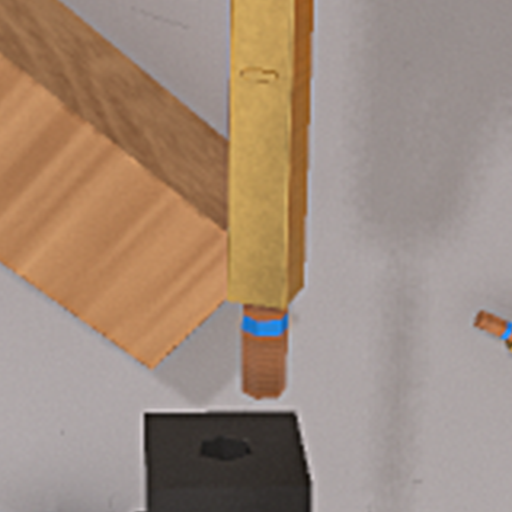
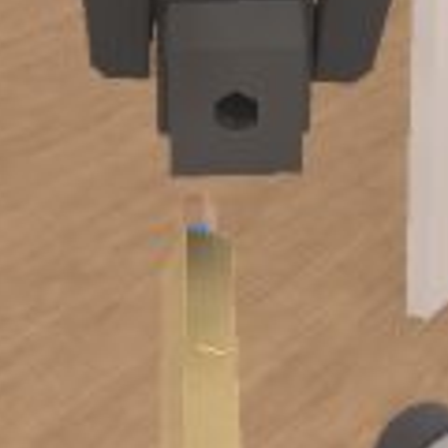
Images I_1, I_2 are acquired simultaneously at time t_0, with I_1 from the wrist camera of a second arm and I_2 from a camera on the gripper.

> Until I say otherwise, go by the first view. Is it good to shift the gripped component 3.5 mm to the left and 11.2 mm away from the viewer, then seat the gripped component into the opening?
No. That move goes the wrong way. Twist the gripped component 22.0° anticlockwise, as seen from its rear end. Shift the gripped component 3.5 mm to the left and 11.2 mm toward the viewer. Then push it straight in.
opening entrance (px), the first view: x=224, y=447
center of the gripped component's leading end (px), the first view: x=263, y=391
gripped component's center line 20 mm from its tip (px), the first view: x=268, y=184
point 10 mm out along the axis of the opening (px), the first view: x=225, y=343
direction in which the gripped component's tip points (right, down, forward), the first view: [0.00, 0.89, 0.46]
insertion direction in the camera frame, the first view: [0.00, 0.88, 0.47]
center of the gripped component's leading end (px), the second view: x=196, y=207
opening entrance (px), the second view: x=236, y=113
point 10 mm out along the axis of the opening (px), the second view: x=238, y=161
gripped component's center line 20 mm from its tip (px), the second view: x=197, y=315
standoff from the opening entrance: 0.4 mm
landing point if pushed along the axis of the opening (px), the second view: x=196, y=205
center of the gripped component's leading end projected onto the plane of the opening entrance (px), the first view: x=263, y=394

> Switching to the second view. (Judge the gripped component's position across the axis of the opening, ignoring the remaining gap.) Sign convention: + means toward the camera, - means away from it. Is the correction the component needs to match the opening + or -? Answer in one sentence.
The correction is +.

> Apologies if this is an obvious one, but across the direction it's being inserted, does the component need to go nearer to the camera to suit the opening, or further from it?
nearer

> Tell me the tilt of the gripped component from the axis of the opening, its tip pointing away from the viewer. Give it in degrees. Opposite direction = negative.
-0.9
